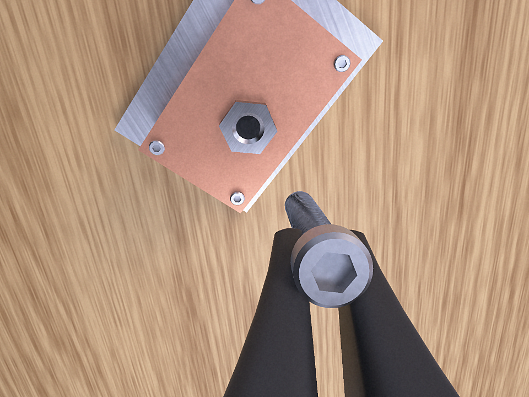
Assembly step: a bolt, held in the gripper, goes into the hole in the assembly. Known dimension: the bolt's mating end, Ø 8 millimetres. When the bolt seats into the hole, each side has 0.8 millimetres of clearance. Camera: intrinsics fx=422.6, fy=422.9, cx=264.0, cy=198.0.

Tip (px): (299, 205)
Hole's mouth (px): (248, 128)
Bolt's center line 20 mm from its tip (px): (309, 225)
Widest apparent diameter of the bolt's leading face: 29 px
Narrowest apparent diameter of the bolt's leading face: 28 px
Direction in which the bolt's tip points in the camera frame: [-0.03, -0.20, 0.98]
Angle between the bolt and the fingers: 42°
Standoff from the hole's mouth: 59.8 mm
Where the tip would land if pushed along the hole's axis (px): (279, 136)

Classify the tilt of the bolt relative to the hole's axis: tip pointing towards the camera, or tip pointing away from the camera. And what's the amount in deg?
14° away

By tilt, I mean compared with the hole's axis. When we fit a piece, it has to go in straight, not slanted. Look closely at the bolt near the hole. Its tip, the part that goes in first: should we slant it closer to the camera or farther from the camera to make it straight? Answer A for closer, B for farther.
A

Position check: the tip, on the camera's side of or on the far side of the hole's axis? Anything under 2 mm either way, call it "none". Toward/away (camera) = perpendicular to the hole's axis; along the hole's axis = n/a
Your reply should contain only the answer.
Far side
